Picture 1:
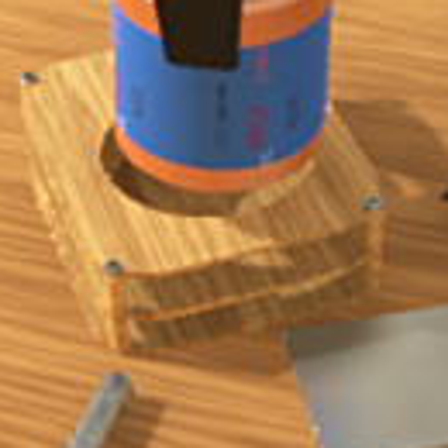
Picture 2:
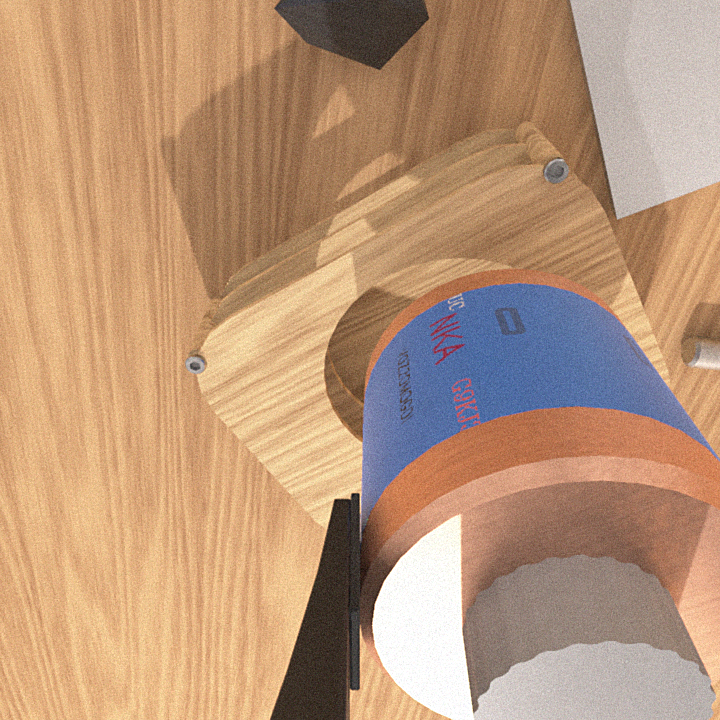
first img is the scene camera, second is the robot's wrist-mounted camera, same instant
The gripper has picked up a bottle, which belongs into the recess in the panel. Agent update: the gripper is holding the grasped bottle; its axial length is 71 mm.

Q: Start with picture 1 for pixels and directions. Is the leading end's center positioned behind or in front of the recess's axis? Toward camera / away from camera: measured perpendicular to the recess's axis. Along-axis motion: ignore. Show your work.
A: Picture 1: leading end at (219, 131), recess at (207, 147)
Picture 2: leading end at (496, 387), recess at (450, 374)
Let g be the gap along the axis, d the offset away from picture 1's camera, and s the offset to the right in picture 1
s ≈ 3.5 mm
In picture 1 it looks 4.3 mm out along the axis: 0.78 g + 0.62 d = 4.3
In picture 2 it looks 9.0 mm across the axis (right is positive): -1.0 d = 9.0
Solving: g = 12.7 mm, d = -9.0 mm
So: in front

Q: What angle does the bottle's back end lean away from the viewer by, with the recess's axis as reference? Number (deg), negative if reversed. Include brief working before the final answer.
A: Leading end at (219, 131)
10 mm back along its center line: (219, 101)
If it were straight, that would be at (217, 101)
The difference has a component of 0.2 px away from the viewer
At about 2.26 px/mm, that's 0.2 / 2.26 = 0.1 mm
Its back end leans asin(0.1 / 10) = 1° that way, so its leading end points toward the viewer
So: +1

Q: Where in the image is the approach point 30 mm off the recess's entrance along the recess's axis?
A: (202, 60)

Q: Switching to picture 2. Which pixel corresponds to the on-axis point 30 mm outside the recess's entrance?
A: (468, 462)

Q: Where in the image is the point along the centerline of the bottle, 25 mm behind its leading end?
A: (518, 463)

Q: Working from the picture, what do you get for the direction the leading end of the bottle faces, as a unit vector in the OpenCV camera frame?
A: [0.02, -0.52, 0.86]

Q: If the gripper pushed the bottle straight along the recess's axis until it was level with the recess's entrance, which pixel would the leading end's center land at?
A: (486, 354)

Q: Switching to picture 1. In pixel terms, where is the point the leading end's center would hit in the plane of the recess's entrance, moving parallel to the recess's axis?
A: (221, 167)

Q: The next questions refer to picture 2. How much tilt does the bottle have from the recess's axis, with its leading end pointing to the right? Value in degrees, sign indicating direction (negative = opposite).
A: 0
